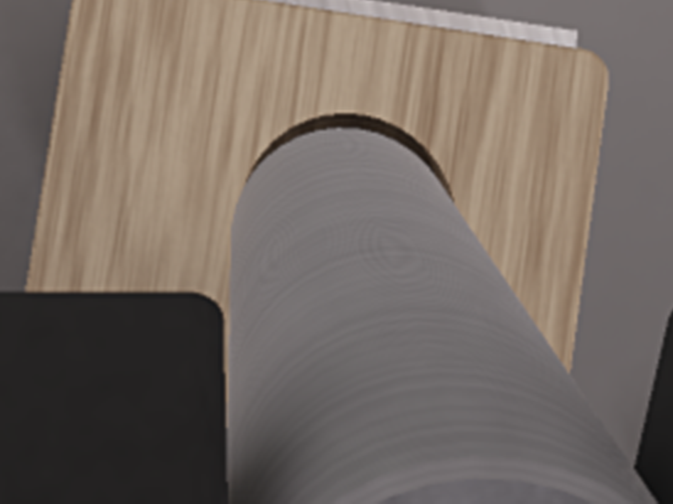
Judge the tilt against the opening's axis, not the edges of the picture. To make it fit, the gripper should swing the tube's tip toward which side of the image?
Right
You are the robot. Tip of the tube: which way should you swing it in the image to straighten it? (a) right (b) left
a
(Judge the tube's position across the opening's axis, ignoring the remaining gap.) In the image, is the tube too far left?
Yes
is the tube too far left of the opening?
yes
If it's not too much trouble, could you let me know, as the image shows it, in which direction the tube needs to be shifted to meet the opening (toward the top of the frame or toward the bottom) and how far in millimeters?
Toward the bottom of the frame, 3 mm
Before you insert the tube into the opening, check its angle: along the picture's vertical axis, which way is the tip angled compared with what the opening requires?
Up
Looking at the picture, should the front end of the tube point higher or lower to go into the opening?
lower
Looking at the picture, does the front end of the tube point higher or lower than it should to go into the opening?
higher
